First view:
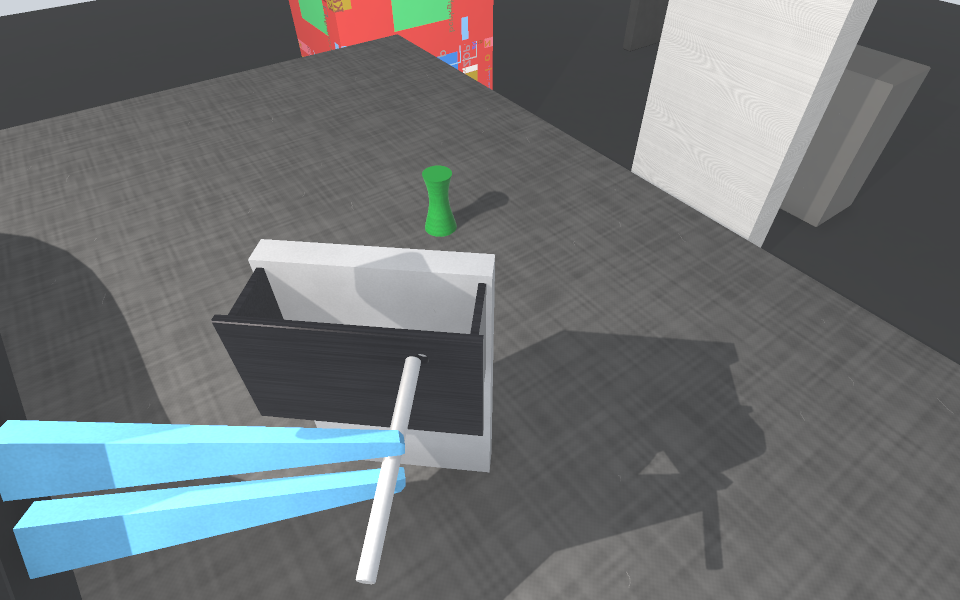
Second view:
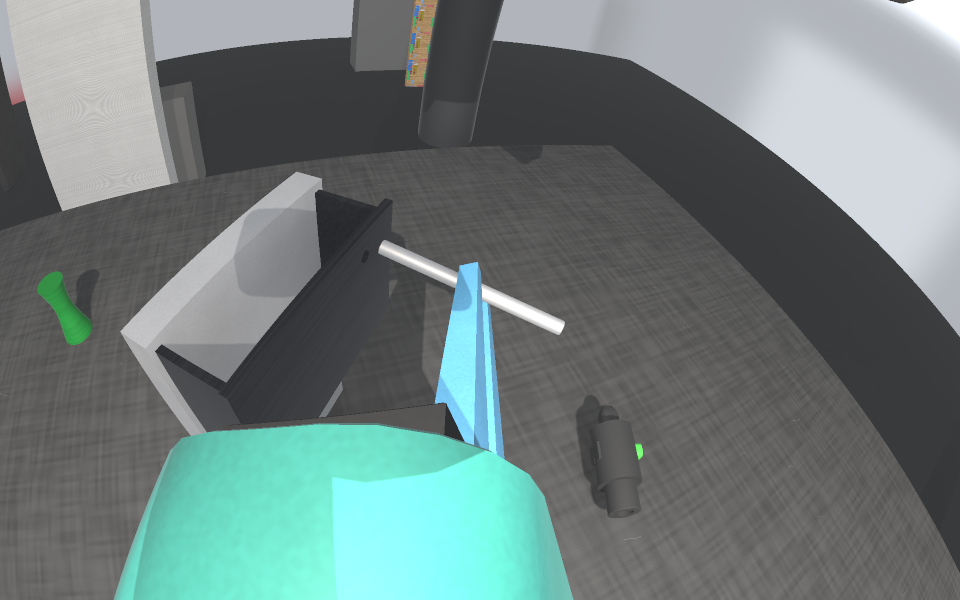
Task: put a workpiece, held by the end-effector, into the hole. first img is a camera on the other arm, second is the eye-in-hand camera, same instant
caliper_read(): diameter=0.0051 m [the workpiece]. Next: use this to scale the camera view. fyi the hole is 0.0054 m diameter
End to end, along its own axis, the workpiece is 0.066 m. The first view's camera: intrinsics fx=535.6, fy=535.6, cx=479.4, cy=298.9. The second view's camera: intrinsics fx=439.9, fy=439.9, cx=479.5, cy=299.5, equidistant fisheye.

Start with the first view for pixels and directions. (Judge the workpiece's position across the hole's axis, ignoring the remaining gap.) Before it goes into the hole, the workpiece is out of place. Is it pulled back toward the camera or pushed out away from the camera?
Pulled back
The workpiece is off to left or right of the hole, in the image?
Left
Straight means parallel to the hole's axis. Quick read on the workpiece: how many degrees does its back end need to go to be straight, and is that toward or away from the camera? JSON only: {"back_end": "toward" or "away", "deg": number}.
{"back_end": "toward", "deg": 6.9}
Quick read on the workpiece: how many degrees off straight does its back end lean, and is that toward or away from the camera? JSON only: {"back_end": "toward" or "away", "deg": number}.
{"back_end": "away", "deg": 6.9}
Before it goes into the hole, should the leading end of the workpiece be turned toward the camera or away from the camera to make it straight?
away
